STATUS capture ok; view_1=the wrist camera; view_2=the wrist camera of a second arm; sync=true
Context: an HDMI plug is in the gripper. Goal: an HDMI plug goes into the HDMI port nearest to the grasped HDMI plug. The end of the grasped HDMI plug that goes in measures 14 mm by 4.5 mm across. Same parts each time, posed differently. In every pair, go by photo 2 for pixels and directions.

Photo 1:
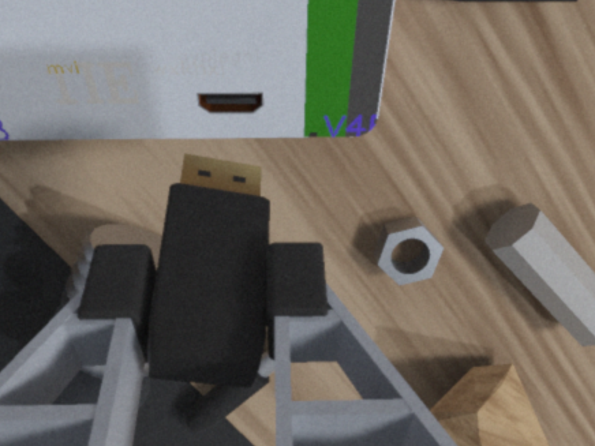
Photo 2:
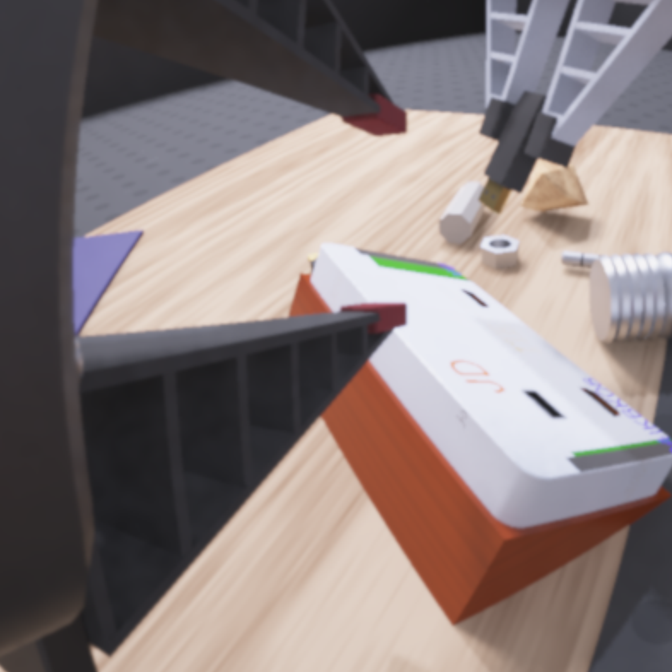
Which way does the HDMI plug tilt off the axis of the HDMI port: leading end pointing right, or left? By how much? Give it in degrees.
Left, 4.6°
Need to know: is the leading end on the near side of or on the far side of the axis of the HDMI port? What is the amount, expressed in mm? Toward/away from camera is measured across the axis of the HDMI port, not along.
Near side, 5.3 mm
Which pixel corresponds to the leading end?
[490, 208]
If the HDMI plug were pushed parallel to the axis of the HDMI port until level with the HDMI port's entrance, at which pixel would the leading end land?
[456, 295]
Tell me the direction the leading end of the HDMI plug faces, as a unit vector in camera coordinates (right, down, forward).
[-0.42, 0.89, 0.20]

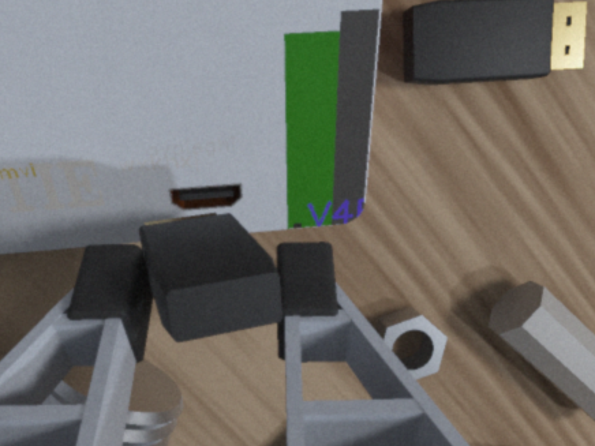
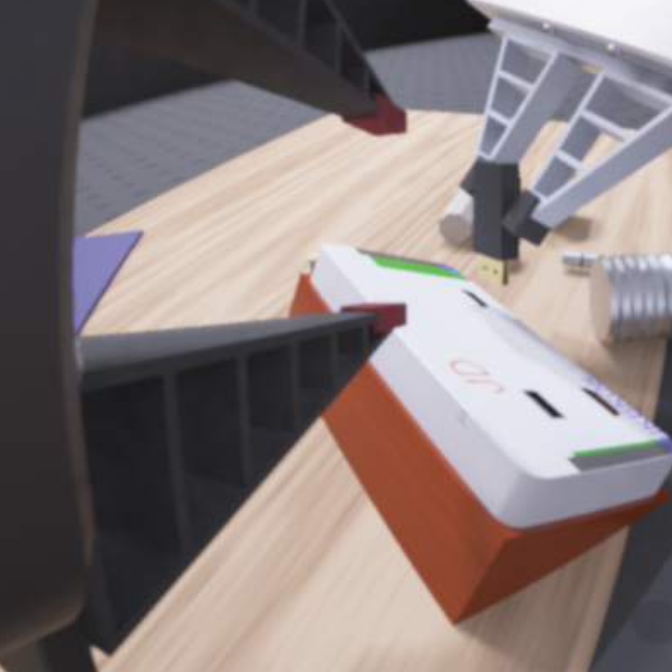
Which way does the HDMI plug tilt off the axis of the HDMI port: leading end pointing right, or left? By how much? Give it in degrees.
Right, 19.9°
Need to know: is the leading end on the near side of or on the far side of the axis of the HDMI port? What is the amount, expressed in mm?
Near side, 3.4 mm
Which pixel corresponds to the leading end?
[495, 280]
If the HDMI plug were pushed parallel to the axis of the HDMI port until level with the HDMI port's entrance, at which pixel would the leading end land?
[485, 305]
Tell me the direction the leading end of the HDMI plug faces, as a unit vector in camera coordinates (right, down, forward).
[0.01, 0.97, 0.24]

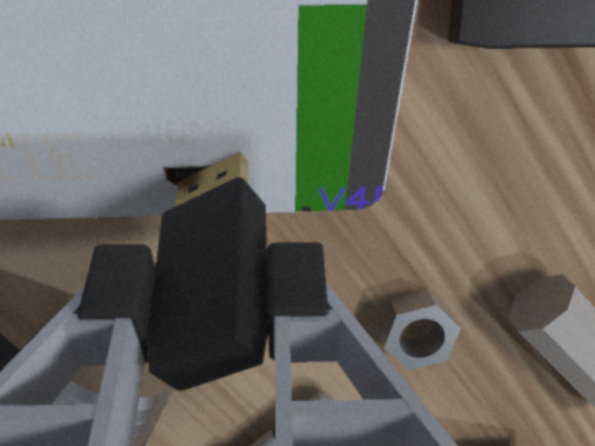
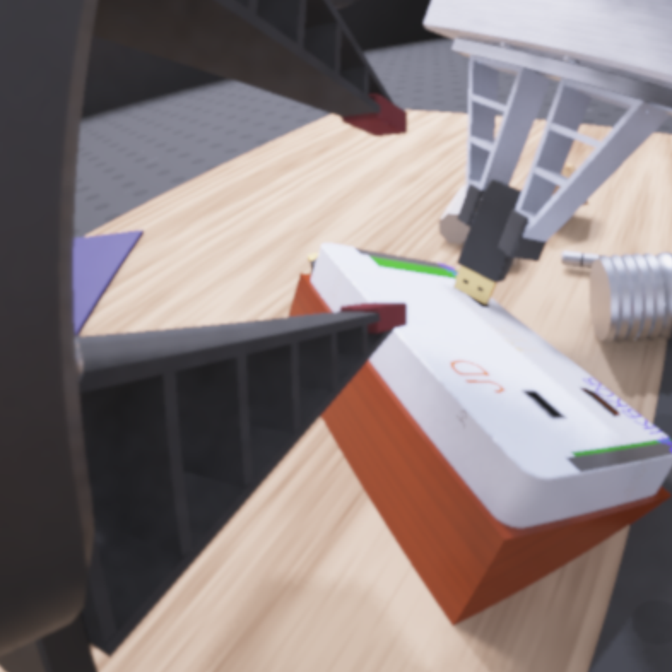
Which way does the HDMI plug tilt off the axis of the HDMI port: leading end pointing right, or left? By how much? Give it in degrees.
Left, 0.4°
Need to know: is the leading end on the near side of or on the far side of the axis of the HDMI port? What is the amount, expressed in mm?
Far side, 1.0 mm
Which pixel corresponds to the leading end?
[471, 295]
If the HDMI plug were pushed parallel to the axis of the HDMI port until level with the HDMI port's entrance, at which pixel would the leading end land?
[471, 295]
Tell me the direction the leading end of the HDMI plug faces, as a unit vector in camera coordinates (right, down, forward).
[-0.34, 0.91, 0.23]
